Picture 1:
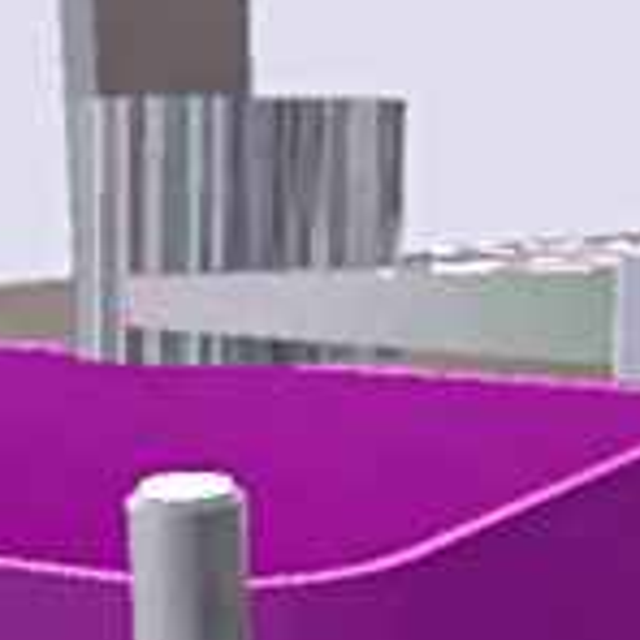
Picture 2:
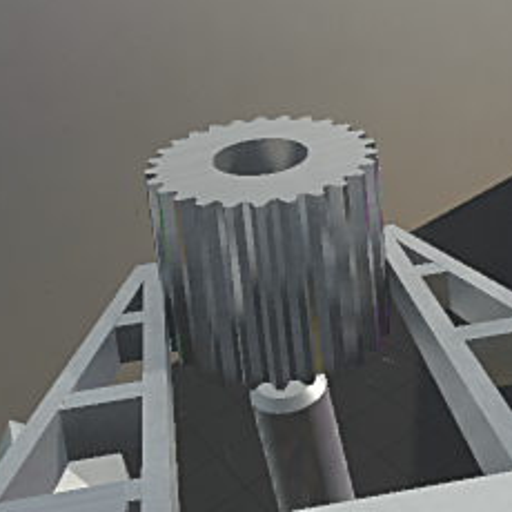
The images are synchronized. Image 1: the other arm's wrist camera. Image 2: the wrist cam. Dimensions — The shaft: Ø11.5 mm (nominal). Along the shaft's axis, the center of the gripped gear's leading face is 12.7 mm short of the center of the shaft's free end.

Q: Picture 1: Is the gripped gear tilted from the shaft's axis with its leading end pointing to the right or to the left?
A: Left
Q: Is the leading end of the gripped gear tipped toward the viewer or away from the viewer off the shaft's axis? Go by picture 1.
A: Toward
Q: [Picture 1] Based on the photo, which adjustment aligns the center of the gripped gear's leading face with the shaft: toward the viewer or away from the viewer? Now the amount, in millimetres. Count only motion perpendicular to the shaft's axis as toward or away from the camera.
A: 0.4 mm away
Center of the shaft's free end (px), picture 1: (185, 485)
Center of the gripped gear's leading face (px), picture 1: (236, 355)
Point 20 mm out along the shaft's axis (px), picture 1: (176, 282)
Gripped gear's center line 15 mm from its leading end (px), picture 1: (238, 197)
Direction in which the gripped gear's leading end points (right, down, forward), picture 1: [0.00, 0.98, 0.22]
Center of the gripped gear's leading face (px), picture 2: (278, 318)
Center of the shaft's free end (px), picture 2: (285, 378)
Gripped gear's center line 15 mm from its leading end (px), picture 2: (267, 218)
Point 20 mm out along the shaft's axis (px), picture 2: (254, 255)
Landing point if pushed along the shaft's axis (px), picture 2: (298, 399)
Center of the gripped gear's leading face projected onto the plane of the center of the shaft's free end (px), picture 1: (241, 483)
